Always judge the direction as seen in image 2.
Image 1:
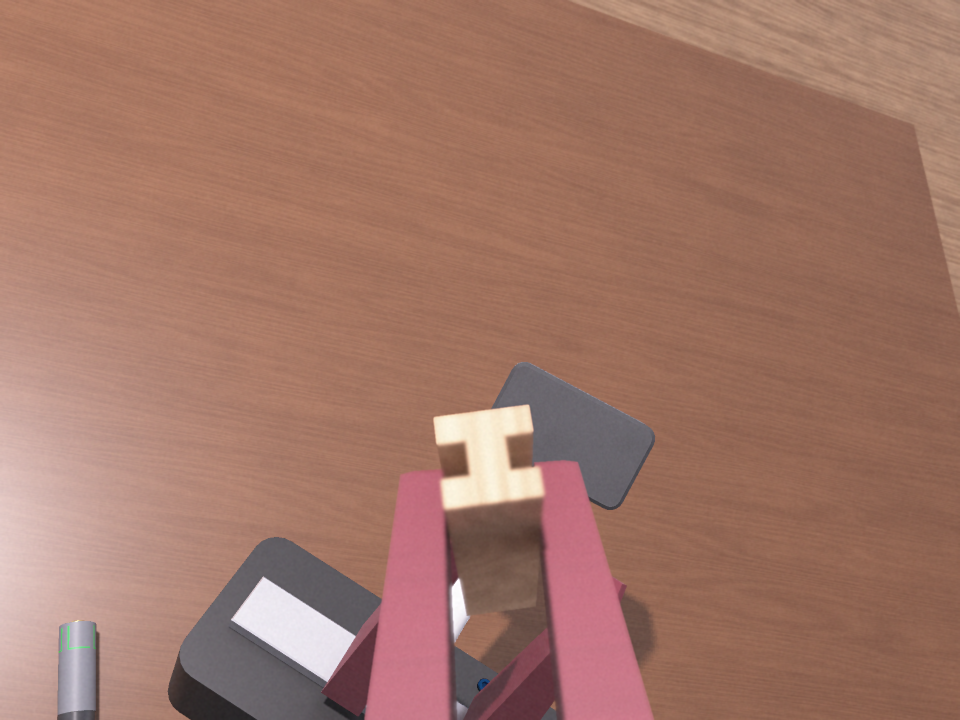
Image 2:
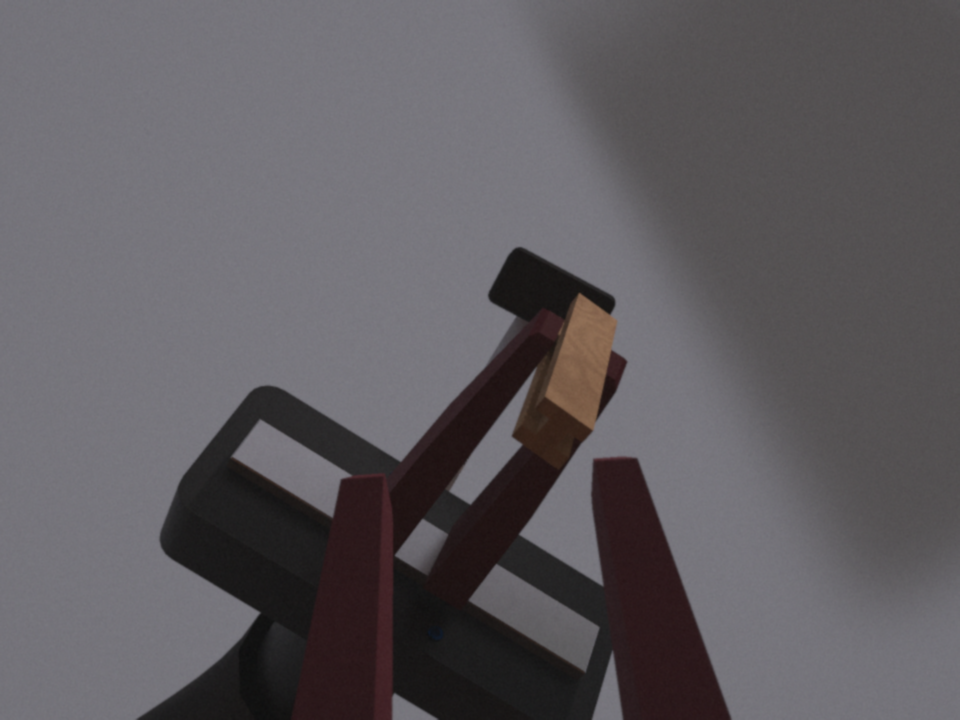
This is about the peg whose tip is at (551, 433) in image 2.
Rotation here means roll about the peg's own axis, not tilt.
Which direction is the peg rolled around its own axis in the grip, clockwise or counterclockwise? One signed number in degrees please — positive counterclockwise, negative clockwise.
-3.8
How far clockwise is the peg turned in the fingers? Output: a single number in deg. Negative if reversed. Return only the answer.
3.8
